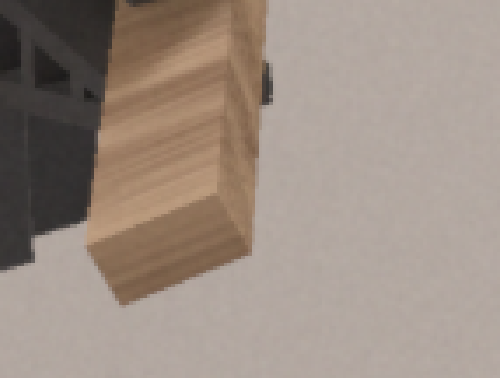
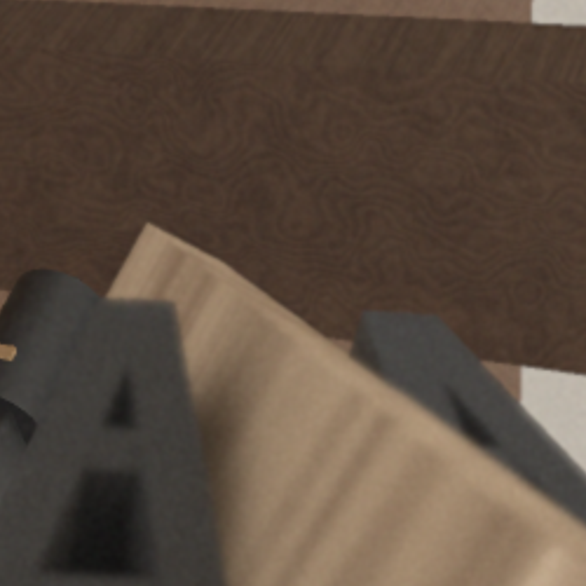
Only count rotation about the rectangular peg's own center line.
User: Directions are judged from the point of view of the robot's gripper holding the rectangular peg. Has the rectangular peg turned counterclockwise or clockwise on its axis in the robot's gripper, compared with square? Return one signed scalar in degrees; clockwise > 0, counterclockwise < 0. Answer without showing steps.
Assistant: 24
